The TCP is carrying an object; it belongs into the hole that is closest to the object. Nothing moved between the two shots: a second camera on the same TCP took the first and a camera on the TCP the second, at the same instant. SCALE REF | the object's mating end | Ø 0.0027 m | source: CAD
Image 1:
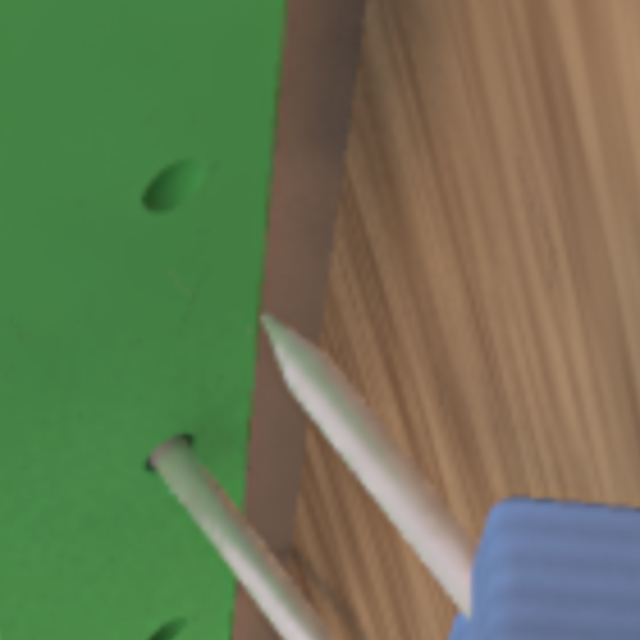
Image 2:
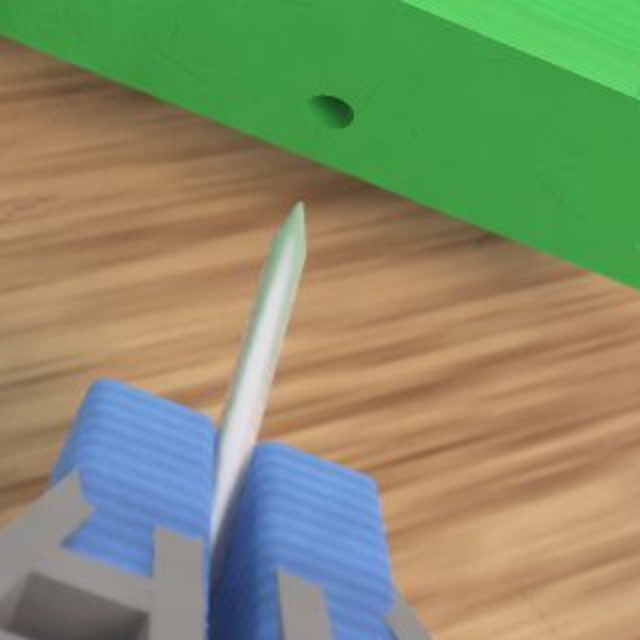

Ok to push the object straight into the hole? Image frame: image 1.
Yes. It's lined up and straight, so slide it straight in.

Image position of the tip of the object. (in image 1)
[265, 315]

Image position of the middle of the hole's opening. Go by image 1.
[173, 186]

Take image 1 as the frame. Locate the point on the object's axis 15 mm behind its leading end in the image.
[429, 526]

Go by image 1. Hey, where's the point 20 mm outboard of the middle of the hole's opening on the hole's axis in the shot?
[388, 457]

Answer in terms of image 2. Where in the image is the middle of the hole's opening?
[328, 112]

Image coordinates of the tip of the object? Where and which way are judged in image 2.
[300, 203]

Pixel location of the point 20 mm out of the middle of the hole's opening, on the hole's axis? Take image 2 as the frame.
[270, 330]

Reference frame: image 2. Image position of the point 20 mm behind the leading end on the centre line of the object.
[233, 444]

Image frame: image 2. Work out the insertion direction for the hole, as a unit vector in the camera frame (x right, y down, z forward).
[0.26, -0.80, 0.54]

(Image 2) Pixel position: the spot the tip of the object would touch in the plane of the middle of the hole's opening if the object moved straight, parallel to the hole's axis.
[326, 108]

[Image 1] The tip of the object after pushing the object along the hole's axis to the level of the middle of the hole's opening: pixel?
[168, 192]

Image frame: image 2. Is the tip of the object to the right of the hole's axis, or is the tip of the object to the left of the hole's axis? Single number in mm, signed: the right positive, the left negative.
0
